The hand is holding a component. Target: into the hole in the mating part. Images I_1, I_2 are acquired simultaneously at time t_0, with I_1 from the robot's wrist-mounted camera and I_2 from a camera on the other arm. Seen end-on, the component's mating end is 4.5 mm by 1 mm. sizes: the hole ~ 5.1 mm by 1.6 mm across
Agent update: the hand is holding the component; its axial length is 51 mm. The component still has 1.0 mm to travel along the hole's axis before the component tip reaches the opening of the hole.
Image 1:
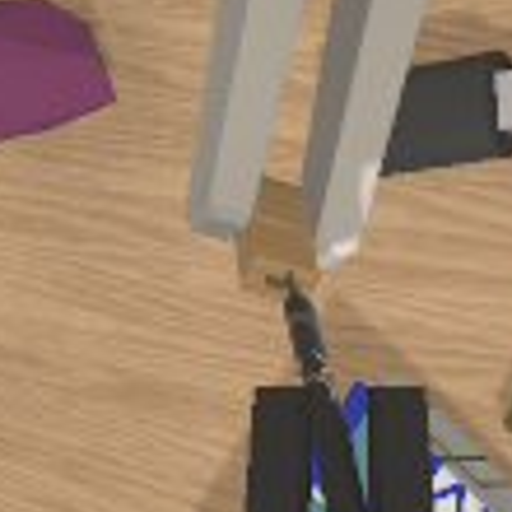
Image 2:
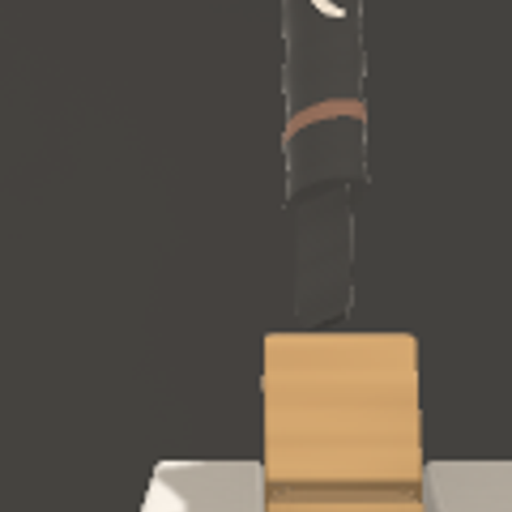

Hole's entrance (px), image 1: [280, 284]
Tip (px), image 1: [291, 278]
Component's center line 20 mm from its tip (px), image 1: [313, 365]
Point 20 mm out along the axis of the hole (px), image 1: [298, 378]
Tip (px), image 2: [329, 322]
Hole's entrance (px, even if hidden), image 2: [338, 354]
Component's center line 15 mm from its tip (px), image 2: [324, 112]
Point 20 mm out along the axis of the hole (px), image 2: [330, 86]
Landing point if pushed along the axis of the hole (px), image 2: [329, 337]
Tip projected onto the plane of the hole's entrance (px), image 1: [291, 273]
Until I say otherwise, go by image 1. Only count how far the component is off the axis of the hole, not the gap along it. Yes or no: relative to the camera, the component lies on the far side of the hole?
No
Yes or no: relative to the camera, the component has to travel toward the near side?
No
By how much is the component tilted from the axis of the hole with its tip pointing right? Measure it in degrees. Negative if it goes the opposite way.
-1
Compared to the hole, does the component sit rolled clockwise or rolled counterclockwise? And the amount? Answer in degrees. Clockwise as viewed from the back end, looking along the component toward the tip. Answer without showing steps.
44° clockwise
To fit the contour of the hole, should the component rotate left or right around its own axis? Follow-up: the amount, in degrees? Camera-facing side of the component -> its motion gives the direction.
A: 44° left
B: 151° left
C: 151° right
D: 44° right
A
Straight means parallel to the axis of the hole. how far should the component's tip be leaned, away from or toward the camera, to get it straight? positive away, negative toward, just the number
-3°
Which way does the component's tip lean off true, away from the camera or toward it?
Away
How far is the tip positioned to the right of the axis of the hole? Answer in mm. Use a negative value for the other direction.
1.5
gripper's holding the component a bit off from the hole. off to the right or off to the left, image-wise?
to the right
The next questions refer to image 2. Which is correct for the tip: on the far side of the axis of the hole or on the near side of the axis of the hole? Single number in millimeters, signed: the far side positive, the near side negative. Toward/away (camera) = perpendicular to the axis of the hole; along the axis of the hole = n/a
-2.0
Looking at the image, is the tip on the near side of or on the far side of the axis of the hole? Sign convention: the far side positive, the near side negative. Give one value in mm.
-2.0
